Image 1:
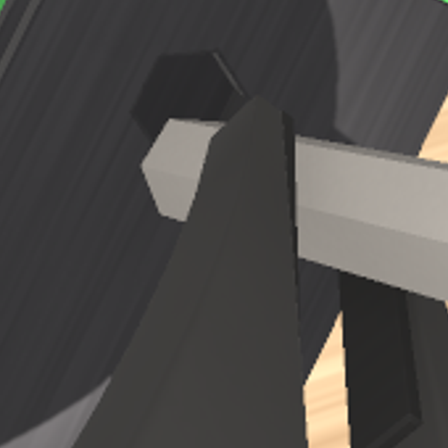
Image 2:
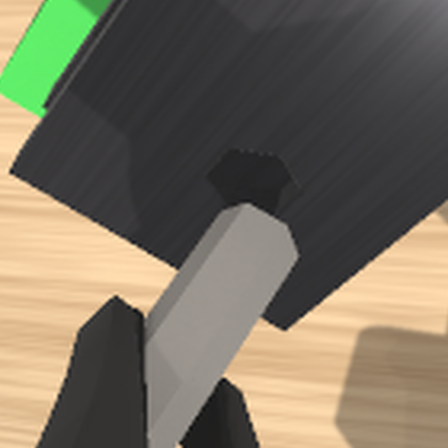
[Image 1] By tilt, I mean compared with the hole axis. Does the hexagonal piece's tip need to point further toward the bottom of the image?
No

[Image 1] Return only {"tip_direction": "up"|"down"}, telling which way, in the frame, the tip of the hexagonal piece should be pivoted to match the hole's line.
{"tip_direction": "up"}

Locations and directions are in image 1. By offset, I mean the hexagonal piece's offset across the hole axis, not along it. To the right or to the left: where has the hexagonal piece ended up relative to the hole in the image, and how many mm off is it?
To the left, 2.9 mm

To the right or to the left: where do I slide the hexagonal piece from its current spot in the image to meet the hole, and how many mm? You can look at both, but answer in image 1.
To the right, 2.9 mm

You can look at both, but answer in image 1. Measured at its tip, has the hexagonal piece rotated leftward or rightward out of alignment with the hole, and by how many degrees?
Leftward, 17°

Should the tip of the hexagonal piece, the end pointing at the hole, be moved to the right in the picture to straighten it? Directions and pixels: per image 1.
Yes

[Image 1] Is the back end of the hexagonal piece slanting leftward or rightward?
It slants rightward.

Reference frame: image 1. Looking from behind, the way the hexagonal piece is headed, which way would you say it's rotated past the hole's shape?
Clockwise.

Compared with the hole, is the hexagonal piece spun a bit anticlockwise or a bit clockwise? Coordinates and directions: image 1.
clockwise

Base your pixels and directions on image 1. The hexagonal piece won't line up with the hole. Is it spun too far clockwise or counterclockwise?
It's spun 12° too far clockwise.

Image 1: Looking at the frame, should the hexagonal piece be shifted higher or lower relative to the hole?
Higher

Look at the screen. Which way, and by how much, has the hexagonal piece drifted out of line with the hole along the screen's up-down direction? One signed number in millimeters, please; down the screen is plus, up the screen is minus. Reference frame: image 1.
+3.5 mm

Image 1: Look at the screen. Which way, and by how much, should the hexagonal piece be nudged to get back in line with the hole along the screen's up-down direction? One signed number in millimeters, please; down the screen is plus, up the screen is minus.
-3.5 mm
